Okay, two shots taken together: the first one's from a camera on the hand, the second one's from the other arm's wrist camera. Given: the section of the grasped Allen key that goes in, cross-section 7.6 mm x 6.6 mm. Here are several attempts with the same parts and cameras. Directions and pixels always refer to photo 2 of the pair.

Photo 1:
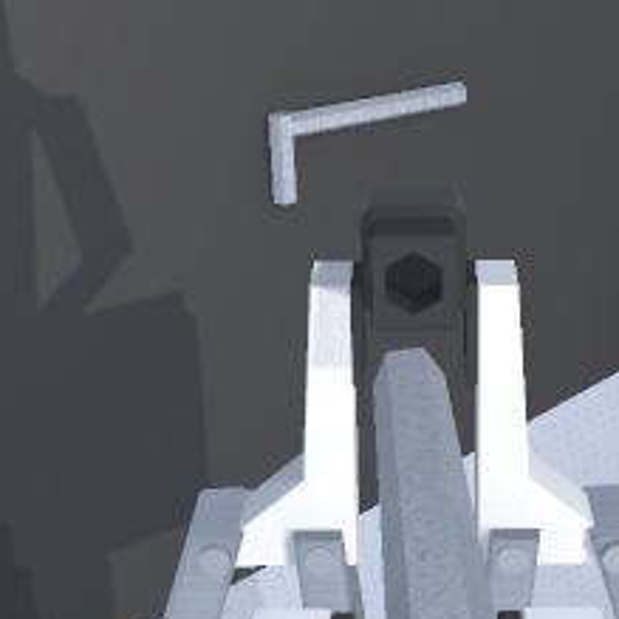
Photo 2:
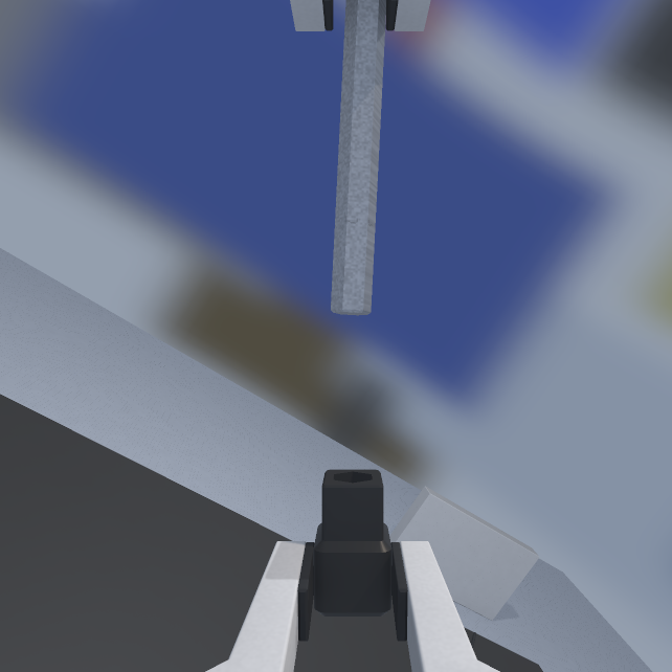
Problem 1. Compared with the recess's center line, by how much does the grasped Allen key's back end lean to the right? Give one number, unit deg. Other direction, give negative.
+3

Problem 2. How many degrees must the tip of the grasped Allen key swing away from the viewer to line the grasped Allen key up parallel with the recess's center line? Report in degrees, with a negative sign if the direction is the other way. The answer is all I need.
+2

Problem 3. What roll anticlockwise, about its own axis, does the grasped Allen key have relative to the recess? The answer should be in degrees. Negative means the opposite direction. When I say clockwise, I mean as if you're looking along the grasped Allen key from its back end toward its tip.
-23

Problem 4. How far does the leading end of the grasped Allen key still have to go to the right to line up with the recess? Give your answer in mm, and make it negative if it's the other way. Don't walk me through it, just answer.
+0.4

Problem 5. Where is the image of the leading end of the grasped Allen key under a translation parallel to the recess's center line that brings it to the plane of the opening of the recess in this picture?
(350, 478)

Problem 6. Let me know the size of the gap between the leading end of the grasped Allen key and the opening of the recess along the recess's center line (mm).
31.1 mm

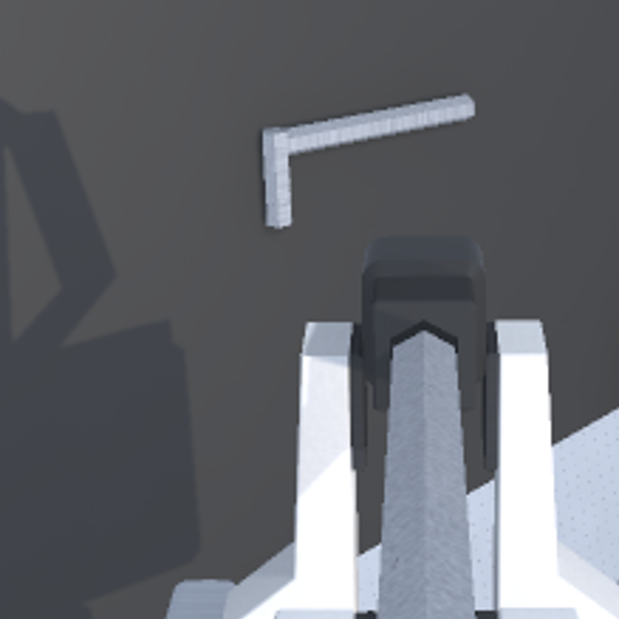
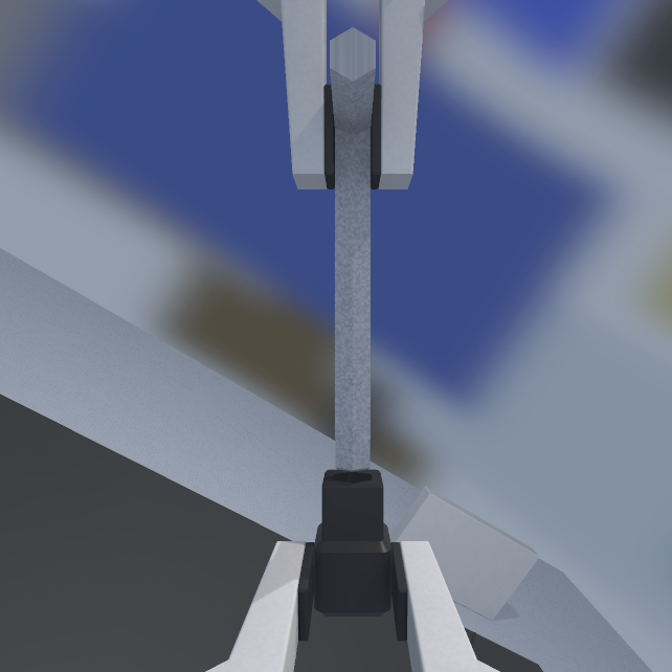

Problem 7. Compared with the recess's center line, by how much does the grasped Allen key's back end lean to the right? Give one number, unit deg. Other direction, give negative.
0

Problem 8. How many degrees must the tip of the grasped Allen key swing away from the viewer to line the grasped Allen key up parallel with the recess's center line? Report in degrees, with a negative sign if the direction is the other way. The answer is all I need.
0

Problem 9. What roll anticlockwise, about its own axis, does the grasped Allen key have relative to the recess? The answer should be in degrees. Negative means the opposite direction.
0

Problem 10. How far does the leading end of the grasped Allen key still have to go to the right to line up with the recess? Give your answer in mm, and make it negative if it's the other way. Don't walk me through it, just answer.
0.0

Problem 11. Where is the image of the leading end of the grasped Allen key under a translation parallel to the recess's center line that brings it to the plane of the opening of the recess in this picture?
(352, 477)

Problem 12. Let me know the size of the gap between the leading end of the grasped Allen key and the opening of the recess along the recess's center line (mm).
1.8 mm

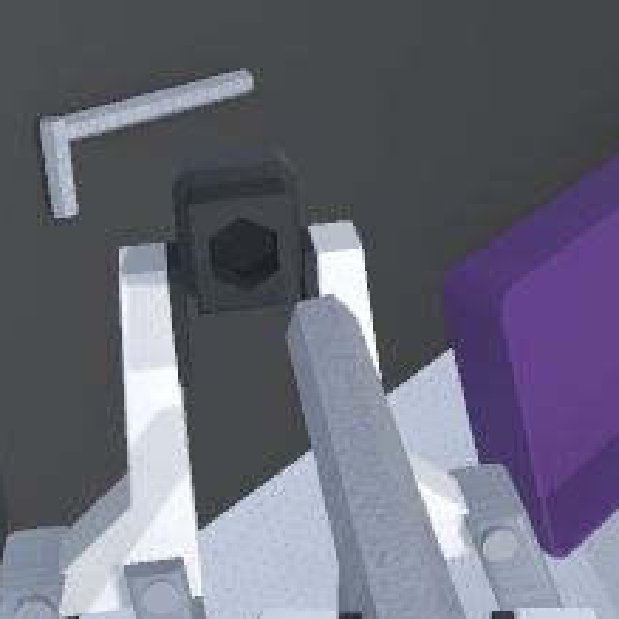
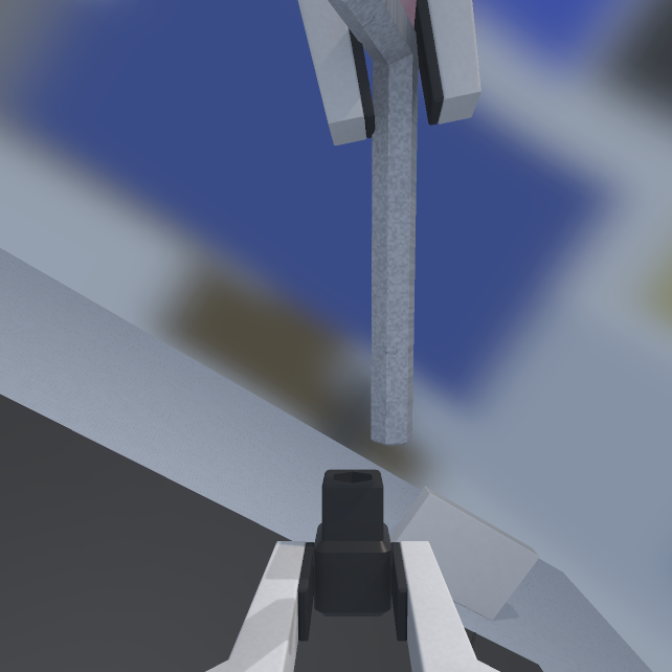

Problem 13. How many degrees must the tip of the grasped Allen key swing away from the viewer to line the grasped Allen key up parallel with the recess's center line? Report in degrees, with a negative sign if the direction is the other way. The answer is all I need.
-6

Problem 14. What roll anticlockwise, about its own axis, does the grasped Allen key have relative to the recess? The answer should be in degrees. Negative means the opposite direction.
-20

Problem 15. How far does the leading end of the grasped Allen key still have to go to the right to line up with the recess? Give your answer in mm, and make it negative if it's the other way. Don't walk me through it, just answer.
-7.2

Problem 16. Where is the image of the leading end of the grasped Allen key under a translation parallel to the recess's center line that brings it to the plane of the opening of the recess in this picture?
(391, 486)

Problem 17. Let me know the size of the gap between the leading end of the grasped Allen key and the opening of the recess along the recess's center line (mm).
8.2 mm

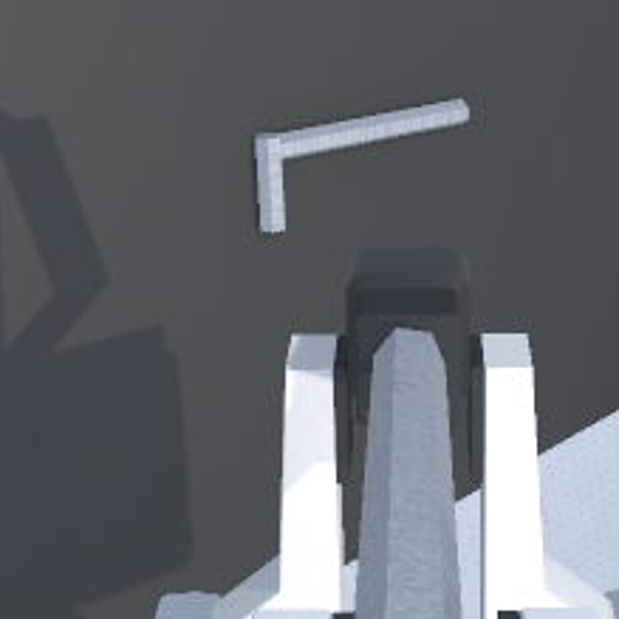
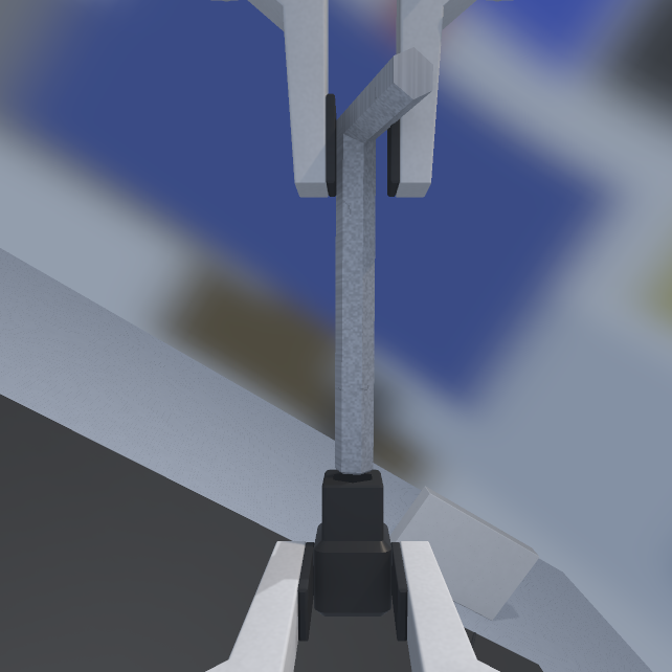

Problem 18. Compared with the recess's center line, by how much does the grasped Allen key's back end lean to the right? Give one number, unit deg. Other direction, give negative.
0

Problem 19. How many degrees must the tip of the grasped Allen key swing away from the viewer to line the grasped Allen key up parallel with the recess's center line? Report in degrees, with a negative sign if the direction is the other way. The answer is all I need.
-1

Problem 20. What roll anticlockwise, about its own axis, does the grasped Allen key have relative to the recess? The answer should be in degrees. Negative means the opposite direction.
+22

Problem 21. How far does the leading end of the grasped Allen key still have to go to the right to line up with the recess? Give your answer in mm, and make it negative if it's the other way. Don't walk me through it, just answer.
-0.2

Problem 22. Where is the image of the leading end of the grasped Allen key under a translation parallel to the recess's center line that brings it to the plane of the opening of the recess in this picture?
(353, 474)

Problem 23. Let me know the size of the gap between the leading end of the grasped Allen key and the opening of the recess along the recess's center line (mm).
0.8 mm
